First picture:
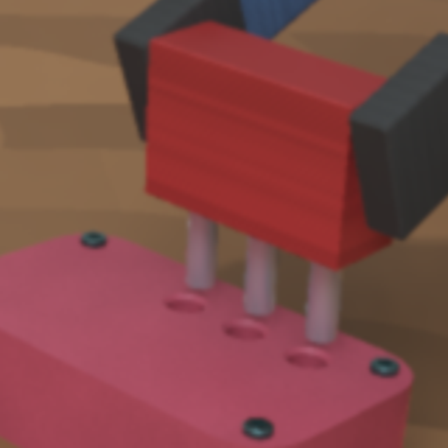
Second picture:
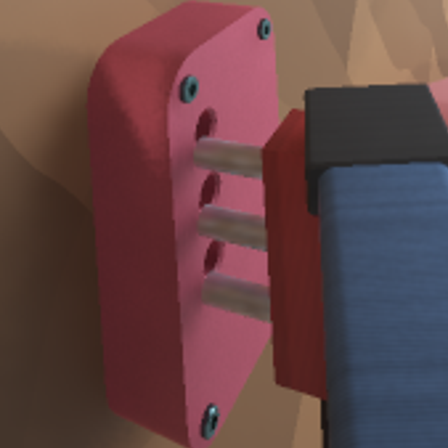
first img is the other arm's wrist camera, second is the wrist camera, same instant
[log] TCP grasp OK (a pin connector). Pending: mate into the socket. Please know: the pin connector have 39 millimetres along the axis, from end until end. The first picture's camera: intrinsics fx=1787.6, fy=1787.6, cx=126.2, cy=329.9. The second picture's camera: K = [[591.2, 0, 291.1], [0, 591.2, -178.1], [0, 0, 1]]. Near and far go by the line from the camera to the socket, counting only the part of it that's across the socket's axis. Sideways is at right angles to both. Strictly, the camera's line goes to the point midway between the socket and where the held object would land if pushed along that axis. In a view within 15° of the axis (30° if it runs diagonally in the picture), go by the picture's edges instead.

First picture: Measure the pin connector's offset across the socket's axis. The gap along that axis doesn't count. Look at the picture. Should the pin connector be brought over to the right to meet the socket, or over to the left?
left

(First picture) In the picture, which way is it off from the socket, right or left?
right

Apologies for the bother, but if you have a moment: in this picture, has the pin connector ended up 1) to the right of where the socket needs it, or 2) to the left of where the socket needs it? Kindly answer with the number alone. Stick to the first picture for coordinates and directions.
1

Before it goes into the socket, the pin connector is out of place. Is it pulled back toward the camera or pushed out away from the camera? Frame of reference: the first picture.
Pushed out

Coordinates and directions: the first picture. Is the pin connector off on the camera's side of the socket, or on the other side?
the other side

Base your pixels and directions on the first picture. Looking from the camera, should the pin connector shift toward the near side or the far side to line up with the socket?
Near side

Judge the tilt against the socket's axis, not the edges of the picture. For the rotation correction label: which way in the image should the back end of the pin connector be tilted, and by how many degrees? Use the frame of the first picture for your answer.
Right, 2°

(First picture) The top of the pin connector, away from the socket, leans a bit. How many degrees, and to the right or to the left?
2° to the left

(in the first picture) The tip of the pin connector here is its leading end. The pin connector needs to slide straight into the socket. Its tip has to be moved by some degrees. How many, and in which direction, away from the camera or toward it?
3 degrees, toward the camera.
